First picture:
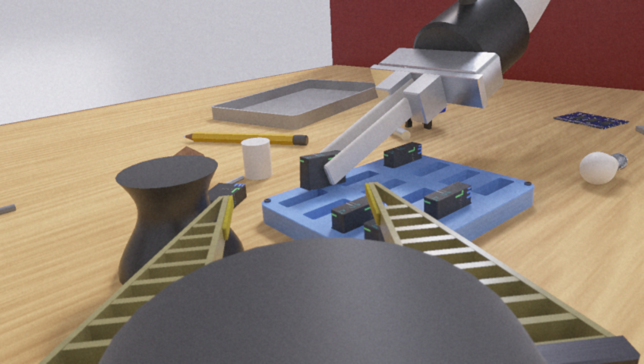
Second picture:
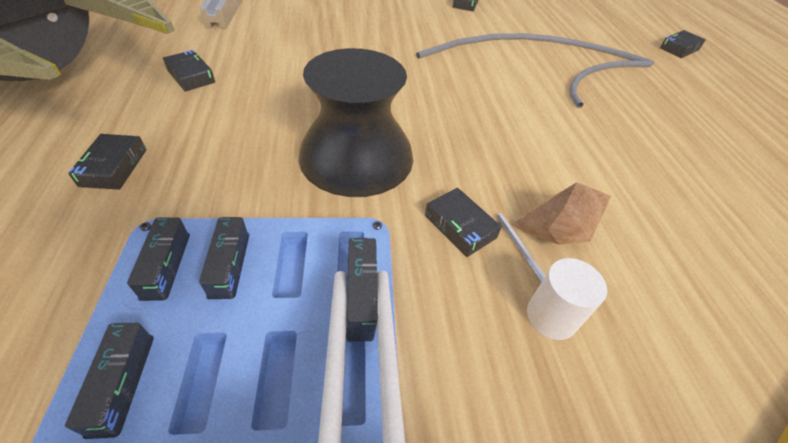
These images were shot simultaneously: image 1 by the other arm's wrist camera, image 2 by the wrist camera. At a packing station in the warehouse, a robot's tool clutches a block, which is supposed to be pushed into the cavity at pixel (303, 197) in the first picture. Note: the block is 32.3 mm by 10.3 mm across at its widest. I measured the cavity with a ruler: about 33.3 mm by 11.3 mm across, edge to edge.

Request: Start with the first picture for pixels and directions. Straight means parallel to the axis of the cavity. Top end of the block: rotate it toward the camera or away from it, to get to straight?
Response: Toward
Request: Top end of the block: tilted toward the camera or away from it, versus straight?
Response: Away
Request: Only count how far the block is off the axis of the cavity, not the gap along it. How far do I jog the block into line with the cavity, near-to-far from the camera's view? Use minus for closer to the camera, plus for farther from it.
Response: -15.0 mm
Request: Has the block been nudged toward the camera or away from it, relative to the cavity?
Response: Away from it
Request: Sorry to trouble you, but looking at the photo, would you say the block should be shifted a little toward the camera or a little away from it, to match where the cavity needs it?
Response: toward
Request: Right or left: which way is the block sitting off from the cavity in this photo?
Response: right
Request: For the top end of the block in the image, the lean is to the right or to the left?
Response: right
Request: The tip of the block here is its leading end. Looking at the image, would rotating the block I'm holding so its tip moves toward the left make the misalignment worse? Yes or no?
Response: Yes
